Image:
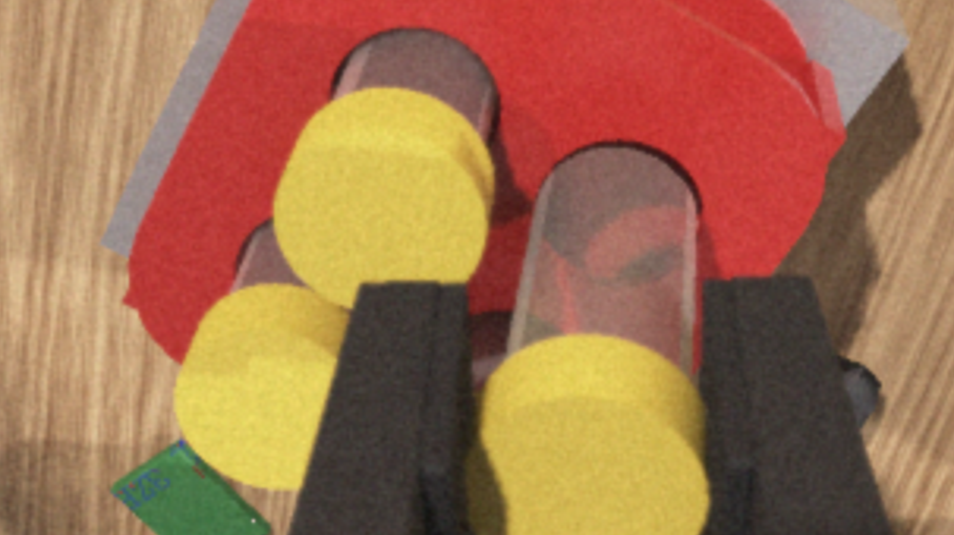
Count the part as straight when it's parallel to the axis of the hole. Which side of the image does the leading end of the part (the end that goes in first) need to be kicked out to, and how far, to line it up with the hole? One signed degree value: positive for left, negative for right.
2.0°

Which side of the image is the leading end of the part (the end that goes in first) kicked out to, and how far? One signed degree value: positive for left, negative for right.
-2.0°

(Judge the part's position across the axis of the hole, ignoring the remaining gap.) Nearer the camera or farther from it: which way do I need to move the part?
Farther from it.

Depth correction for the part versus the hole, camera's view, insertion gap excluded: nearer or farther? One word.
farther
